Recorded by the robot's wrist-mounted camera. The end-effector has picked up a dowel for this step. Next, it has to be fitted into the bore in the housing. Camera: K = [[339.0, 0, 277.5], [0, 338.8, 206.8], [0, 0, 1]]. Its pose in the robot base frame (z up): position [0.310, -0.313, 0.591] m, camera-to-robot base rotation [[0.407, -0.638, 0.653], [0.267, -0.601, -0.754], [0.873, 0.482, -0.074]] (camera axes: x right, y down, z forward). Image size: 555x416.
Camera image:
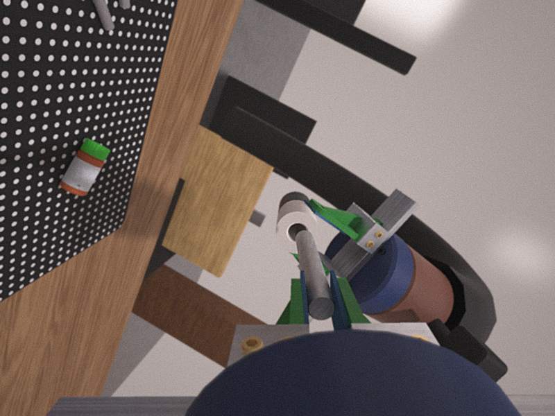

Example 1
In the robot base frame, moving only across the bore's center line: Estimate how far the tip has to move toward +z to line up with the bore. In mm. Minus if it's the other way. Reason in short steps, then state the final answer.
Move to the right ≈ -3.0 mm, along [0.45, 0.38, 0.81]
Move further from the camera ≈ -0.4 mm, along [-0.43, -0.70, 0.57]
z: -3.0 × 0.81 + -0.4 × 0.57 = -2.7 mm
Answer: -2.7
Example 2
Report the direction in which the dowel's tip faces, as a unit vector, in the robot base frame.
[0.79, -0.58, -0.20]
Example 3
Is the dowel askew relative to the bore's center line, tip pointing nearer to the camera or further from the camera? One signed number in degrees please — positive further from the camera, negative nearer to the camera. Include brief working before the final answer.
If it were straight, the dowel would be seen about 17° from end-on
It's seen about 20° from end-on
Its back end leans 20 - 17 = 3° further from the camera, so its tip points nearer to the camera
Answer: -3
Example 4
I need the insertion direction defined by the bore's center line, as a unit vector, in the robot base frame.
[0.78, -0.60, -0.15]
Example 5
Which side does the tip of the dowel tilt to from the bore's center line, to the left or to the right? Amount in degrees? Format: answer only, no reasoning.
2° left
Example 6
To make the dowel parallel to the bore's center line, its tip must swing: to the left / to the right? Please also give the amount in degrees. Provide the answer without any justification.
2° right
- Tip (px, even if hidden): [304, 238]
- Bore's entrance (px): [297, 232]
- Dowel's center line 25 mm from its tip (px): [309, 258]
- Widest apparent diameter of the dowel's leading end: 16 px
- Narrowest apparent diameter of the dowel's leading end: 15 px
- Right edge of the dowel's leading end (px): [312, 237]
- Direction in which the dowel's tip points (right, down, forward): [-0.01, -0.25, 0.97]
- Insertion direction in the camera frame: [0.03, -0.21, 0.98]
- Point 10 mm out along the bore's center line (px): [298, 238]
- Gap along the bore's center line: 9.9 mm
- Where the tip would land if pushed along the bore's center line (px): [303, 232]
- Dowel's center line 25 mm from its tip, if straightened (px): [307, 256]
